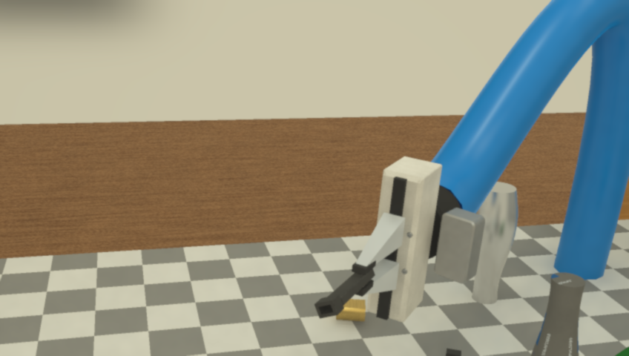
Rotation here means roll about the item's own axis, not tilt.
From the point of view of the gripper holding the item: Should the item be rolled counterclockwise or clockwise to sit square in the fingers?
counterclockwise
